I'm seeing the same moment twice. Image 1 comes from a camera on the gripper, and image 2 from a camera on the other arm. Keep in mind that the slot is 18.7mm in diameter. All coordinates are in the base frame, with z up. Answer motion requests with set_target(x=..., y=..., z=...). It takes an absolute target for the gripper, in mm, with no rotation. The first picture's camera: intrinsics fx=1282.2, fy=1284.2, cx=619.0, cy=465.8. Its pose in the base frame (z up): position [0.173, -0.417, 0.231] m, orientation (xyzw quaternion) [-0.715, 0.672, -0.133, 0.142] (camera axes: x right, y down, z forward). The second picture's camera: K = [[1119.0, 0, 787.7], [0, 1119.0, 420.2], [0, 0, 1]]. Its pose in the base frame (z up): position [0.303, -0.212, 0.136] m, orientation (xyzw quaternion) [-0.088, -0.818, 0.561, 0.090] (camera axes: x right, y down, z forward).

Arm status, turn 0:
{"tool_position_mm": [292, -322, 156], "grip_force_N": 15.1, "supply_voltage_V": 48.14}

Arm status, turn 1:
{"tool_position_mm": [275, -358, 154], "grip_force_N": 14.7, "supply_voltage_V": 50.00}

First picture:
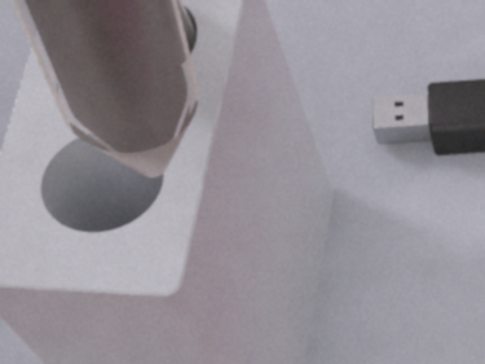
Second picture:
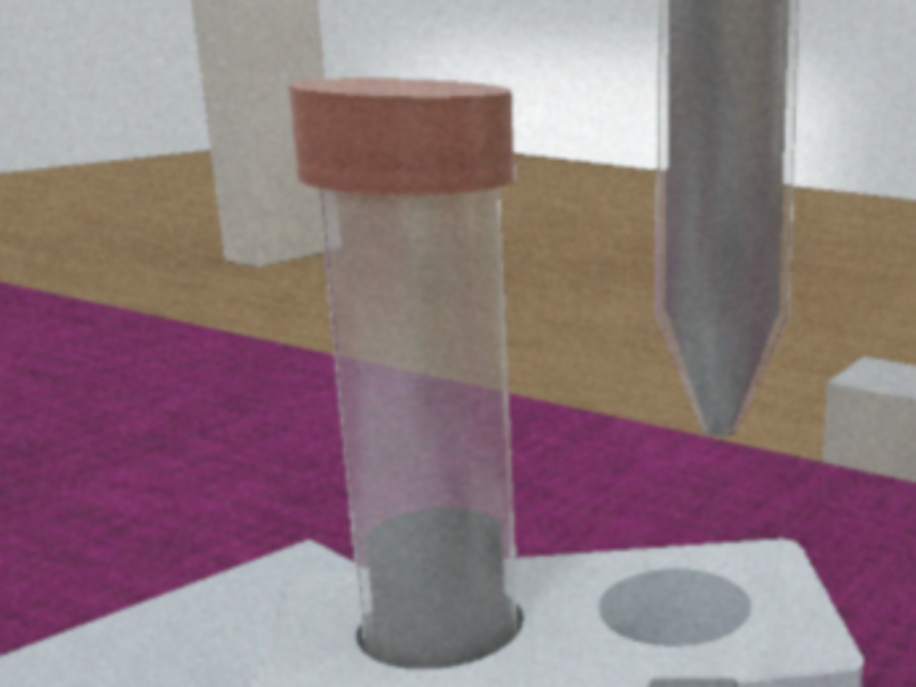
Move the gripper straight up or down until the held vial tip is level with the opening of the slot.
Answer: set_target(x=275, y=-358, z=137)
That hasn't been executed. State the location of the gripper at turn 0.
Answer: [292, -322, 156]
